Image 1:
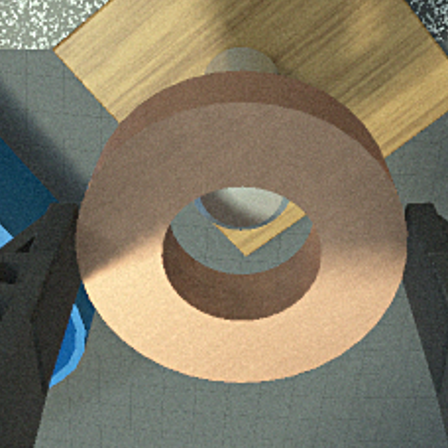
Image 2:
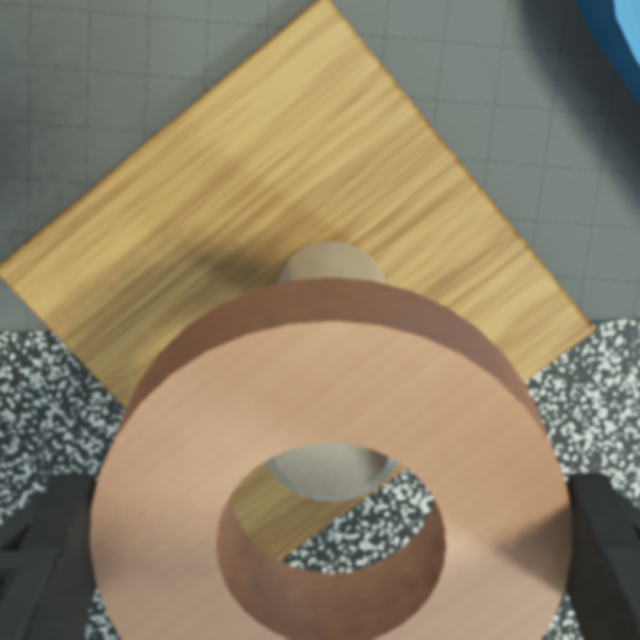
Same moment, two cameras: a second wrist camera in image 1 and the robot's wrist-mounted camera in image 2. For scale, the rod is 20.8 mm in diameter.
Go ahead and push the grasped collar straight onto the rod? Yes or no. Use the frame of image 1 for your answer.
Yes. It's lined up and straight, so push it straight on.
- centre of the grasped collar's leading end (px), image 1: [241, 213]
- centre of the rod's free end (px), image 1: [241, 190]
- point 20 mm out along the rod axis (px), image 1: [241, 243]
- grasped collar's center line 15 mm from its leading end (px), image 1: [241, 257]
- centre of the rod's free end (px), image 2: [331, 442]
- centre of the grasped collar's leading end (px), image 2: [331, 482]
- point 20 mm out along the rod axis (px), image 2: [331, 519]
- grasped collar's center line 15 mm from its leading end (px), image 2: [331, 546]
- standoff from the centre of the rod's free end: 0.010 m
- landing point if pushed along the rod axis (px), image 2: [331, 445]
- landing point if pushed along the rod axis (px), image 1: [241, 188]
